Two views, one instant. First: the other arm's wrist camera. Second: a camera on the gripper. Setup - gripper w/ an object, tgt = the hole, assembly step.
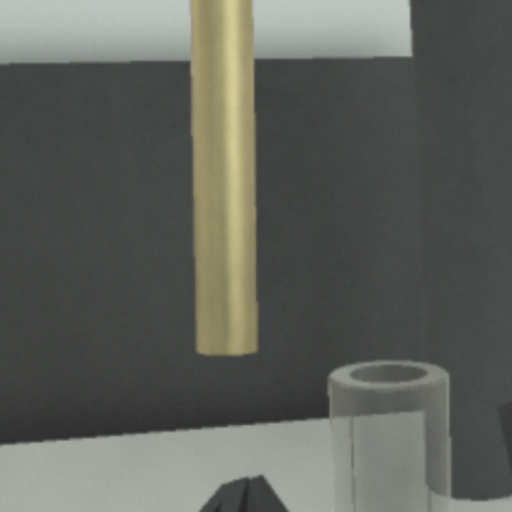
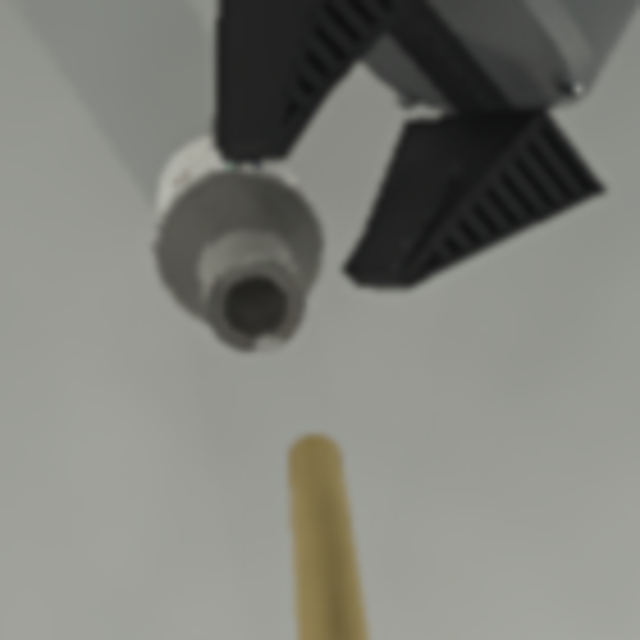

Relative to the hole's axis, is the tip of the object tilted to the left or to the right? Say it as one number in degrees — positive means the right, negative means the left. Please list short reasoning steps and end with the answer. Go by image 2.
Tip at [314, 458]
50 mm back along its center line: [327, 579]
If it were straight, that would be at [348, 569]
The difference has a component of 23.0 px to the left
At about 6.74 px/mm, that's 23.0 / 6.74 = 3.4 mm
Its tail end leans asin(3.4 / 50) = 4° that way, so its tip points to the right
Answer: 4
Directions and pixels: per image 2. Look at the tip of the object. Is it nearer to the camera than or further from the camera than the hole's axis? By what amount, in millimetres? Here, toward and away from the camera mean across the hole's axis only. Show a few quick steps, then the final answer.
Image 2: tip at [314, 458], hole at [255, 306]
Image 1: tip at [226, 350], hole at [388, 373]
Let g be the gap along the axis, d the offset away from image 2's camera, and s the offset to the right in image 2
s ≈ 2.4 mm
In image 2 it looks 29.7 mm out along the axis: 0.23 g + 0.97 d - 0.02 s = 29.7
In image 1 it looks 4.3 mm out along the axis: 0.97 g + 0.13 d - 0.19 s = 4.3
Solving: g = 0.8 mm, d = 30.5 mm
Answer: Further, 30.5 mm
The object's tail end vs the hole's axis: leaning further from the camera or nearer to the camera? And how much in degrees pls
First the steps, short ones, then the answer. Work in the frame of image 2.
If it were straight, the object would be seen about 20° from end-on
It's seen about 21° from end-on
Its tail end leans 21 - 20 = 1° further from the camera, so its tip points nearer to the camera
Answer: Further, 1°
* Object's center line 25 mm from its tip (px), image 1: [224, 196]
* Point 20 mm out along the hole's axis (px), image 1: [384, 235]
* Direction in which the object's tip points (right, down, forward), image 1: [0.00, 1.00, 0.09]
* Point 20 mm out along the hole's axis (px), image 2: [263, 333]
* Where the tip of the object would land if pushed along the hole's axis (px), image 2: [314, 457]
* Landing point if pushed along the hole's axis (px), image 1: [227, 354]
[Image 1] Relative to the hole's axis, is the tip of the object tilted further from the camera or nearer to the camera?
Nearer
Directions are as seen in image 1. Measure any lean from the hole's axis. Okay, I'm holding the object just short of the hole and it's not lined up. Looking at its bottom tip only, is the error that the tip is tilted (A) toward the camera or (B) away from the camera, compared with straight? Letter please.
A
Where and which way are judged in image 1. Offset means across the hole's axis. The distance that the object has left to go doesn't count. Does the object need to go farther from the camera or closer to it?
Closer to the camera, by 18.1 mm.
